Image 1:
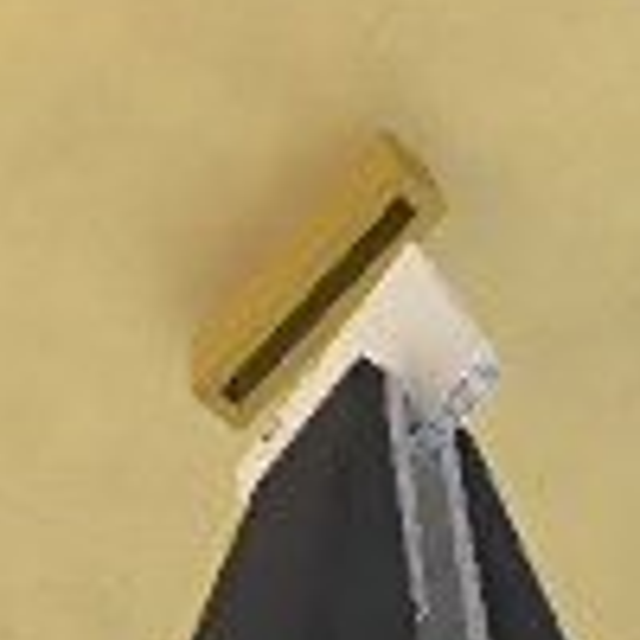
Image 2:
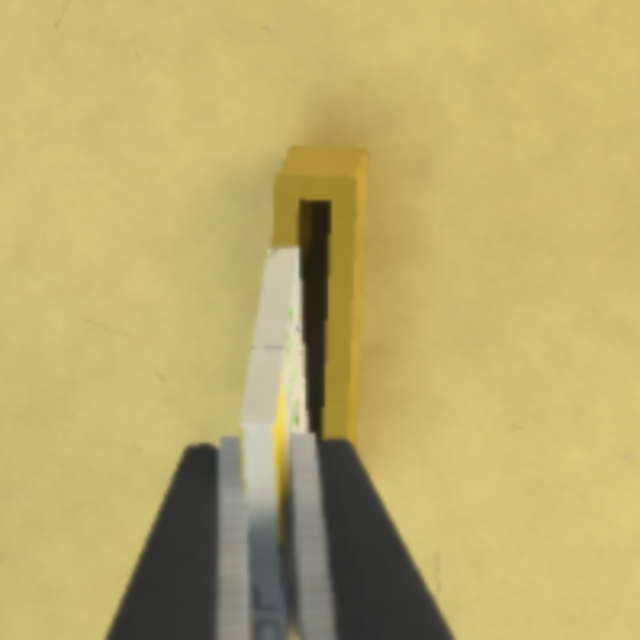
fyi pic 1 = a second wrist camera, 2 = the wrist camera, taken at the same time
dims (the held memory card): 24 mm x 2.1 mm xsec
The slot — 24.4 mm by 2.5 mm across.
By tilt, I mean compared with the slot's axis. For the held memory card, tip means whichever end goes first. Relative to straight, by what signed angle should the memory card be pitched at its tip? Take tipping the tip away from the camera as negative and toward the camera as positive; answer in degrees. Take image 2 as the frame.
-4.1°
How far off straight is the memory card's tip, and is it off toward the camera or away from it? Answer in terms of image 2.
4.1°, toward the camera
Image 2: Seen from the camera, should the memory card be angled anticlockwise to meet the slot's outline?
No
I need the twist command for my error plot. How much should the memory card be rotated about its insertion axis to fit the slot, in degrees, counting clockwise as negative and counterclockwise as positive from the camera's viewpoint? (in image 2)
-4.2°
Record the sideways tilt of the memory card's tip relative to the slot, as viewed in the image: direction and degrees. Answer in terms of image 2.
Left, 4.6°
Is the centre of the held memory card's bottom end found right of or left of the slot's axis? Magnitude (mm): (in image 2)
Left, 0.1 mm
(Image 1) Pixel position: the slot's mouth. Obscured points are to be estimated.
[318, 302]
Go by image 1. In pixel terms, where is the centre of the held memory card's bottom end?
[331, 363]
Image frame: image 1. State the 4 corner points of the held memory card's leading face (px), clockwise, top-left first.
[409, 240], [429, 255], [255, 482], [235, 468]
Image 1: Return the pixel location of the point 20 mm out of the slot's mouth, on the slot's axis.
[339, 392]
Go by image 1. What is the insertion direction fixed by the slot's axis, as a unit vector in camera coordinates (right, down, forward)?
[-0.03, -0.30, 0.95]
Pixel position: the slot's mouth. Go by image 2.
[309, 355]
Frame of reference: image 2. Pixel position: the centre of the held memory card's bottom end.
[291, 406]
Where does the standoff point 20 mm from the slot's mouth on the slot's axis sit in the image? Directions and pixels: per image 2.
[283, 434]
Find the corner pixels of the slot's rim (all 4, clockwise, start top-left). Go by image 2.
[298, 199], [331, 200], [320, 507], [288, 504]
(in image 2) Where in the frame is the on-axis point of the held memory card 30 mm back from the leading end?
[269, 599]
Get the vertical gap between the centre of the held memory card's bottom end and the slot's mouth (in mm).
13.8 mm
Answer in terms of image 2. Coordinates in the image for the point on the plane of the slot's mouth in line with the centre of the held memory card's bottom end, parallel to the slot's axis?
[309, 354]
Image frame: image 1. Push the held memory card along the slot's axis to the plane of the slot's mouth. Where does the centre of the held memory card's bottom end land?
[317, 303]
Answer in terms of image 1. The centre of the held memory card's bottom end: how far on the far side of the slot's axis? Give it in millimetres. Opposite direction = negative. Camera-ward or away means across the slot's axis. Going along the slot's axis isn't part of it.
0.1
